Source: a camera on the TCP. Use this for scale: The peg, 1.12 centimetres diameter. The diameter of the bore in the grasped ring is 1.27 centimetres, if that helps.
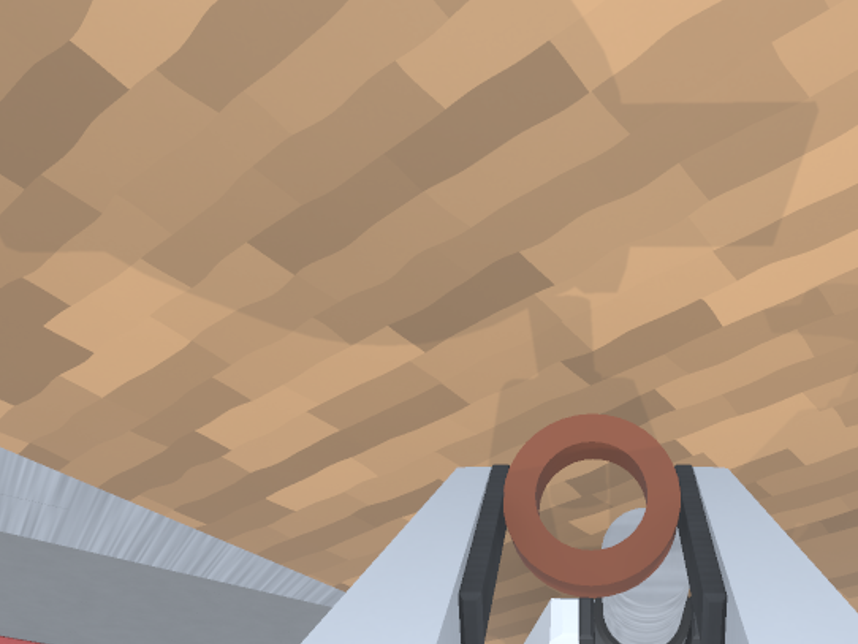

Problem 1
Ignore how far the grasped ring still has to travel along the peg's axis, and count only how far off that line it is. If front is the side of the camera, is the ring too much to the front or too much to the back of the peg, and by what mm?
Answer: Too much to the back, 3.3 mm.

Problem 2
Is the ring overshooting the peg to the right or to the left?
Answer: left

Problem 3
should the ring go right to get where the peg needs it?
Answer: yes
